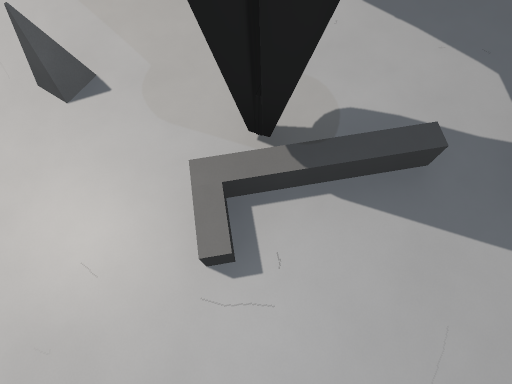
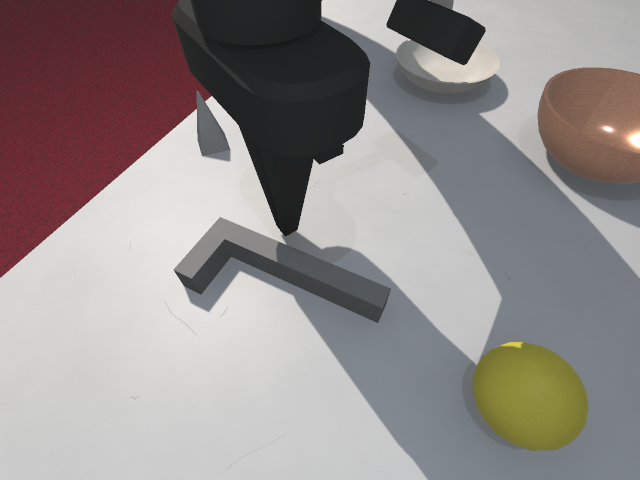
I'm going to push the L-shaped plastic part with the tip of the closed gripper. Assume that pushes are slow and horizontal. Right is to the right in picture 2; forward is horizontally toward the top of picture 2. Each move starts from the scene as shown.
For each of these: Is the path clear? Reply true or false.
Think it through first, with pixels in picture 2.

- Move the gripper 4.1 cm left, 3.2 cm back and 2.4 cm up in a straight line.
Path of the gripper's tip: (287, 229) to (225, 243)
Height above the table: 0.6 cm to 3.0 cm
After 1.8 cm, a finger hits the L-shaped plastic part at (266, 236).
Answer: false

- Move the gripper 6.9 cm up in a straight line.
Path of the gripper's tip: (287, 229) to (278, 164)
Height above the table: 0.6 cm to 7.5 cm
Nothing is in the way.
Answer: true

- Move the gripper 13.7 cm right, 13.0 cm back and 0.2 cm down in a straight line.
Path of the gripper's tip: (287, 229) to (500, 397)
Height above the table: 0.6 cm to 0.4 cm
After 4.8 cm, a finger hits the L-shaped plastic part at (330, 263).
Answer: false

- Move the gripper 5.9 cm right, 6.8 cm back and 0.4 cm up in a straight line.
Path of the gripper's tip: (287, 229) to (365, 301)
Height above the table: 0.6 cm to 1.0 cm
After 3.7 cm, a finger hits the L-shaped plastic part at (315, 257).
Answer: false
